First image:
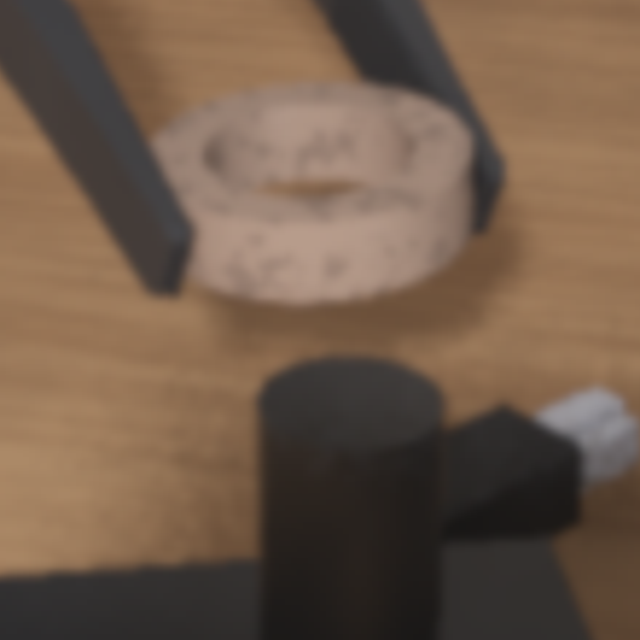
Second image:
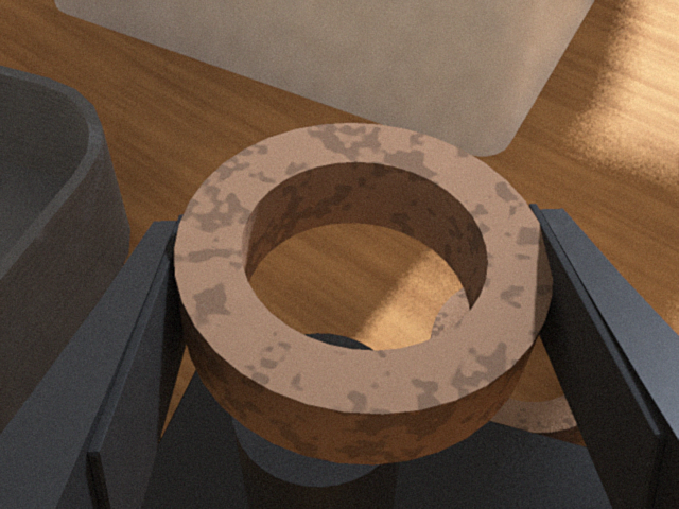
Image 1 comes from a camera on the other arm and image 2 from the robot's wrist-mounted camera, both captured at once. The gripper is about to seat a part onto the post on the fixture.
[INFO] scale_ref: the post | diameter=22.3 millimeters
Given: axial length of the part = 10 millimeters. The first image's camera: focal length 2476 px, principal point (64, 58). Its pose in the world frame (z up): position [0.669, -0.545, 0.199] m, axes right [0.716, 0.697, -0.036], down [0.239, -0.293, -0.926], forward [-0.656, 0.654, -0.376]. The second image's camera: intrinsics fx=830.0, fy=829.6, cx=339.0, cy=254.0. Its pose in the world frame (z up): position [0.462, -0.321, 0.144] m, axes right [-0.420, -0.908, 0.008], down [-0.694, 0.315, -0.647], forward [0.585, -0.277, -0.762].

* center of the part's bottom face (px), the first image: (312, 225)
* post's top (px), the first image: (350, 400)
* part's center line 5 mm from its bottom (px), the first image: (310, 185)
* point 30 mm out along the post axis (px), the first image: (352, 167)
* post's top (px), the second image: (319, 404)
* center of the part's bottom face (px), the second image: (357, 306)
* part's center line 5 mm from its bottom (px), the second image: (361, 276)
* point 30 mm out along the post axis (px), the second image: (315, 252)
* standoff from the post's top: 23.0 mm
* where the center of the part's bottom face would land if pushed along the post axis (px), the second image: (353, 415)
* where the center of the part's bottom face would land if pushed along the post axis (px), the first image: (312, 402)
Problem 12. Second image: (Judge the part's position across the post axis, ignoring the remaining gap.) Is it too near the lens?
Yes
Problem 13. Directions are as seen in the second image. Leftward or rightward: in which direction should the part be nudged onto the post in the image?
Leftward
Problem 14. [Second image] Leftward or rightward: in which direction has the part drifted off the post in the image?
Rightward
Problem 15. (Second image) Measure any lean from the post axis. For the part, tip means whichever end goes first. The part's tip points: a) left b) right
a
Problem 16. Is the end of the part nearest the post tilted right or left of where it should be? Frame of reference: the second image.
left
